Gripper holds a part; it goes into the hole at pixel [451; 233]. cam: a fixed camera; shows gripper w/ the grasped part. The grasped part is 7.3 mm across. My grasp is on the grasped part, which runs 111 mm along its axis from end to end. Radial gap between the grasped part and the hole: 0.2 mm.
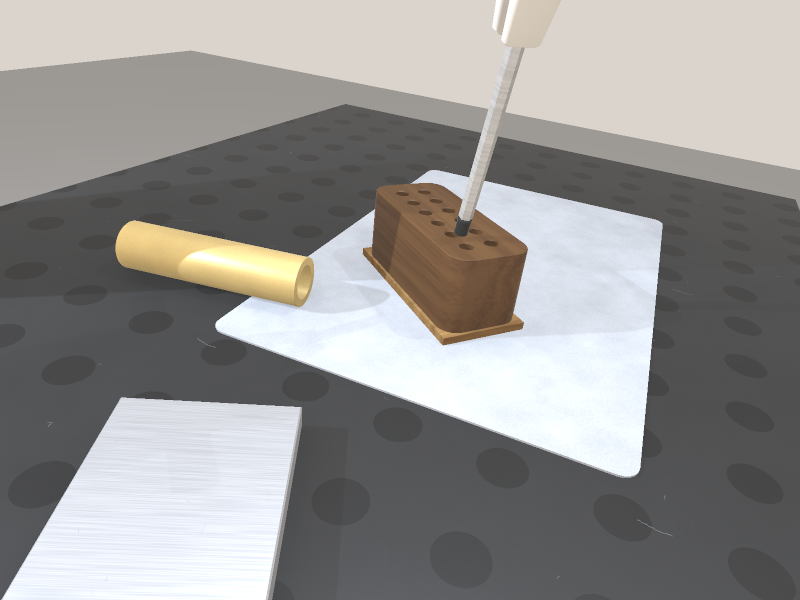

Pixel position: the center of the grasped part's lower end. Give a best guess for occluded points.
(460, 233)

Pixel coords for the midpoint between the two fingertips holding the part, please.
(514, 39)

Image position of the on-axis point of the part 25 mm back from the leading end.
(472, 194)

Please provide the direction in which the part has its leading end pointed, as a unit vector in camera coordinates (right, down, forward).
[-0.15, 0.67, 0.73]

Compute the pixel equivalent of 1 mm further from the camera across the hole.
0.8

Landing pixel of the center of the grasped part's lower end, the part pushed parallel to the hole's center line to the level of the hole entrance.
(459, 238)

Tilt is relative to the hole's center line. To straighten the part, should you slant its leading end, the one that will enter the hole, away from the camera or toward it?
toward

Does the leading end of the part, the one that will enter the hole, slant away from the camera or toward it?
away

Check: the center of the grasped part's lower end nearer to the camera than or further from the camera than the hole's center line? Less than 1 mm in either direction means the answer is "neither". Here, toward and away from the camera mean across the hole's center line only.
Nearer

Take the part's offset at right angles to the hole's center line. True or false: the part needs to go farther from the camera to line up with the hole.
True

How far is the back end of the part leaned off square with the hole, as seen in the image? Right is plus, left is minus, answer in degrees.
6°

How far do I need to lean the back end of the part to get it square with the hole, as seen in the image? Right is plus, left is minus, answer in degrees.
-6°

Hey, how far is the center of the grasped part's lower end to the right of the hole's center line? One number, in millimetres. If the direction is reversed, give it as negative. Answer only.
+4

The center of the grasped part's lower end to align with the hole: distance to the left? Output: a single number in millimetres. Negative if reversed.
+4
